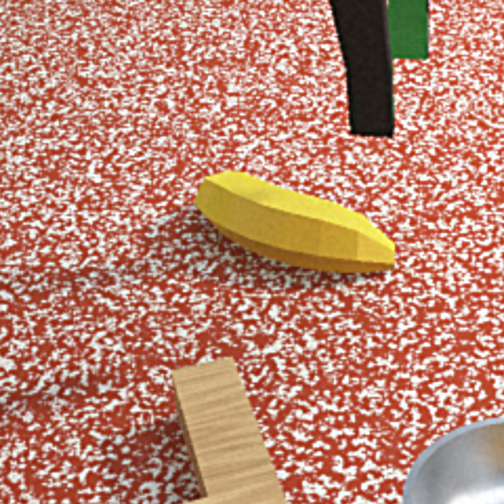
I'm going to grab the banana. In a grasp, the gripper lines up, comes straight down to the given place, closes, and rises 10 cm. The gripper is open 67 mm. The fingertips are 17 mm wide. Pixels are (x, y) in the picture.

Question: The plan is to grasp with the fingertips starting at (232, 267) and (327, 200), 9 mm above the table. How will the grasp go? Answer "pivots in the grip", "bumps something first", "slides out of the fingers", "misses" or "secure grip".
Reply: secure grip
